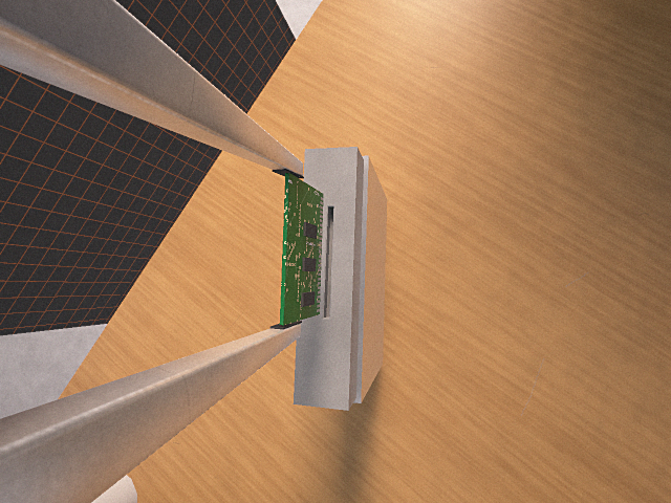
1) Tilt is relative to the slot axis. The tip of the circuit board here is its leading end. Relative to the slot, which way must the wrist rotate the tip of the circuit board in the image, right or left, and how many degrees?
Left, 4 degrees
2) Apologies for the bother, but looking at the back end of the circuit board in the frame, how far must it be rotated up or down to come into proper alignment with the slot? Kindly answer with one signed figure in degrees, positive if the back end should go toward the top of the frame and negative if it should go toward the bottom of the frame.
+2°
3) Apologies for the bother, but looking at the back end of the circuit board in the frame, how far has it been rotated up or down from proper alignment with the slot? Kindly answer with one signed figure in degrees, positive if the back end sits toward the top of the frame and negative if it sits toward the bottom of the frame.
-2°
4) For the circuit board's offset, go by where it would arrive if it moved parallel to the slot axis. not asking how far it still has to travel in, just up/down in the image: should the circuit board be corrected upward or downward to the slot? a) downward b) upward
a
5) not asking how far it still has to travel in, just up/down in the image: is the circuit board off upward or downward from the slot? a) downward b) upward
b
